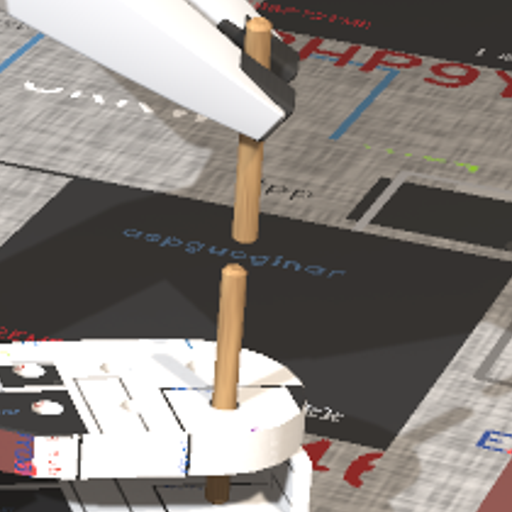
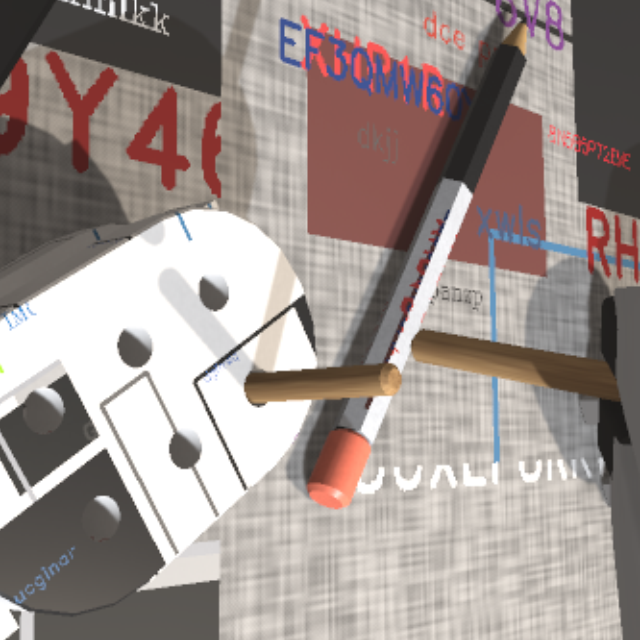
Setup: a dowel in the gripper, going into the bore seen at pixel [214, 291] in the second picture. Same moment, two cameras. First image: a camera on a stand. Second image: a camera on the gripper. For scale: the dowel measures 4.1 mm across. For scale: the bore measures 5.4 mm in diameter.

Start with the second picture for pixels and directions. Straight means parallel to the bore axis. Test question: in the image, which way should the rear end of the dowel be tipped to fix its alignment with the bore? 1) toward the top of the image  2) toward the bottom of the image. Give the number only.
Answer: 1
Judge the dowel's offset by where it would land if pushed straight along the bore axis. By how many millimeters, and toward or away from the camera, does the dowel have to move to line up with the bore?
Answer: 6.8 mm toward the camera.
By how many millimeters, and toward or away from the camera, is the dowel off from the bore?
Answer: 6.8 mm away from the camera.
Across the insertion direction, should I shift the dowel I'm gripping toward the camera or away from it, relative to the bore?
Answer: I should shift it toward the camera.
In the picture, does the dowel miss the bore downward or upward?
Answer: It misses downward in the picture.
